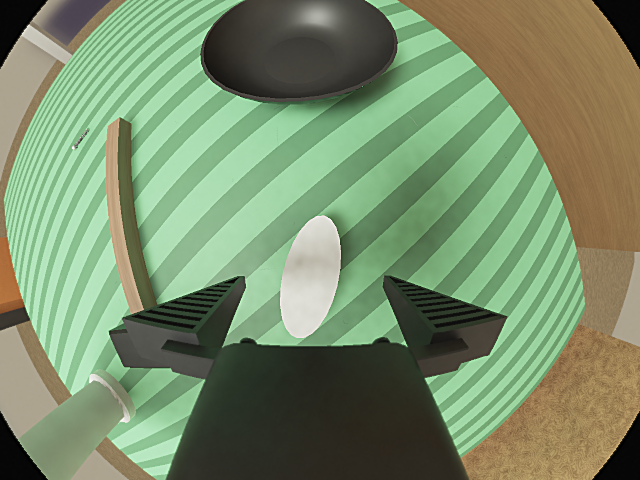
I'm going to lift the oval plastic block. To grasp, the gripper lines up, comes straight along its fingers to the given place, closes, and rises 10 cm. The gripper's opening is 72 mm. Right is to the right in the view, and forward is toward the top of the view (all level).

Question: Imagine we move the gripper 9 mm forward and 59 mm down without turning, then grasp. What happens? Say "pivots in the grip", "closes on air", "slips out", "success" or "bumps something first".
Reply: success

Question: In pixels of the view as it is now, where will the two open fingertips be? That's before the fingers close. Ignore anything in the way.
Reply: (268, 253) and (361, 253)

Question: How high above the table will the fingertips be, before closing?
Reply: 9 mm

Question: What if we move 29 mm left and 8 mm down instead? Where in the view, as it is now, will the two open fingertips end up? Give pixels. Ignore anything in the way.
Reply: (204, 276) and (328, 279)

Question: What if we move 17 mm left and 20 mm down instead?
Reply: (229, 273) and (346, 275)

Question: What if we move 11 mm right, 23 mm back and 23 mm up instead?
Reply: (257, 343) and (415, 338)

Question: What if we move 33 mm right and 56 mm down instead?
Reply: (310, 266) and (401, 264)

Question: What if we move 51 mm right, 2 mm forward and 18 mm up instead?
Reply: (348, 286) and (480, 278)

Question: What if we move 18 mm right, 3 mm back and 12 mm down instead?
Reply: (282, 283) and (404, 281)

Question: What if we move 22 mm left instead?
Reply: (209, 279) and (342, 282)

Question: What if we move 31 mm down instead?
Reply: (259, 271) and (369, 271)
